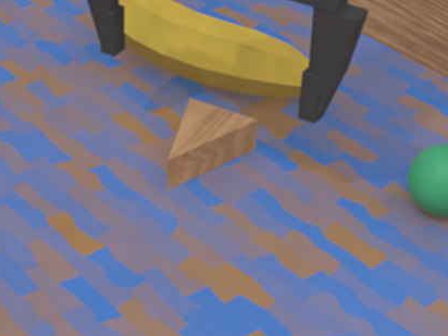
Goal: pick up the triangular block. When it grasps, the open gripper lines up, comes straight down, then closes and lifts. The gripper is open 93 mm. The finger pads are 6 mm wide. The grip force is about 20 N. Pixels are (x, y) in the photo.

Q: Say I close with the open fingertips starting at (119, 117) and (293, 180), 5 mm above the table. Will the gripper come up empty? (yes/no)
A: no
